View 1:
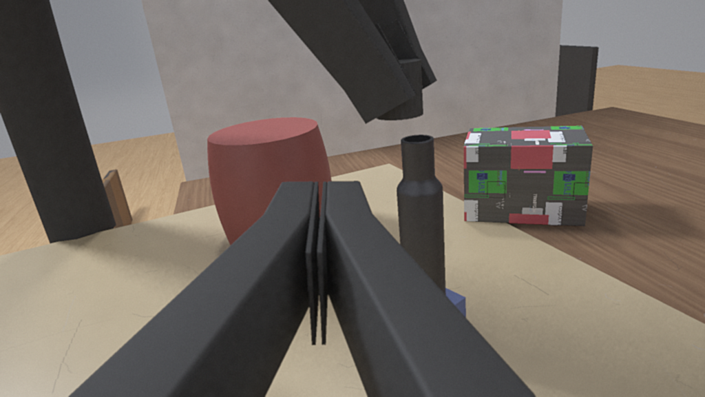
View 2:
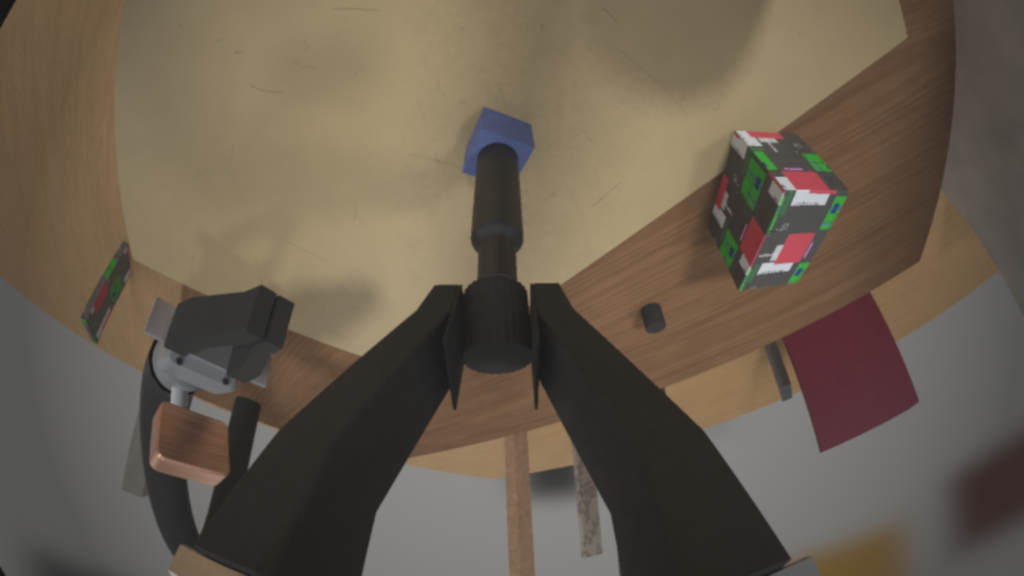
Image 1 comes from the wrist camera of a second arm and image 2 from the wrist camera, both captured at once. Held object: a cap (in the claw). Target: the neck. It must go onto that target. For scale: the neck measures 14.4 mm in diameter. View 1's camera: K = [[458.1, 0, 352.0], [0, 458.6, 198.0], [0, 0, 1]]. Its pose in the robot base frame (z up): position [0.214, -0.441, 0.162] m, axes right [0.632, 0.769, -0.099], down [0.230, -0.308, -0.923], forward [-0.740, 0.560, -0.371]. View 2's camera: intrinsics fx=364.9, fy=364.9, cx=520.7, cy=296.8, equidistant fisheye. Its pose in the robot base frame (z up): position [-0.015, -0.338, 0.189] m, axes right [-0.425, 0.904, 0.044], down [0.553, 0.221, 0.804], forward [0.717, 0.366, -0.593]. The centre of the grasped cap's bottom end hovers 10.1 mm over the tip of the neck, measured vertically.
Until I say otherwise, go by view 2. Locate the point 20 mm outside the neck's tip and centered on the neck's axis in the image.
(497, 335)
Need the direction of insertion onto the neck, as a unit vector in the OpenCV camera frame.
[-0.04, -0.80, 0.59]
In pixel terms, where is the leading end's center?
(495, 296)
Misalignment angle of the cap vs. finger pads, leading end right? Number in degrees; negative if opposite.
-3
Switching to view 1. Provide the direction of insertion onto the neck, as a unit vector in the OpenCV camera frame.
[0.10, 0.92, 0.37]
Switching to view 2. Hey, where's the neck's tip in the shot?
(497, 285)
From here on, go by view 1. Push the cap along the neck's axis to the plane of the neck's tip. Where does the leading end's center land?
(400, 138)
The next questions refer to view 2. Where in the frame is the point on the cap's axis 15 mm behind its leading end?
(496, 336)
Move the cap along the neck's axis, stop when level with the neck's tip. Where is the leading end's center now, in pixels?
(495, 272)
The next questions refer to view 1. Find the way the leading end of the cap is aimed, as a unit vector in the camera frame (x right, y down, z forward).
[0.10, 0.93, 0.34]
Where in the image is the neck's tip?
(417, 138)
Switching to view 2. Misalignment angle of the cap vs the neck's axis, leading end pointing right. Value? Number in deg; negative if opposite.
-1
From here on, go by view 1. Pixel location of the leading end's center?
(399, 115)
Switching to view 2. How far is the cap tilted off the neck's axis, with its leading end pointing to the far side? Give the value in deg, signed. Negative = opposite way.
1
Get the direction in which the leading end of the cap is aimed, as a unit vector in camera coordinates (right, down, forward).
[-0.07, -0.80, 0.60]
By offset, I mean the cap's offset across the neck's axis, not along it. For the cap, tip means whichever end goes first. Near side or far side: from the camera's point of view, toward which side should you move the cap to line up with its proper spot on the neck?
Far side
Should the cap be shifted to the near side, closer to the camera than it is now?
No
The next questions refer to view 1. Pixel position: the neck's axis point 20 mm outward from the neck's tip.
(414, 92)
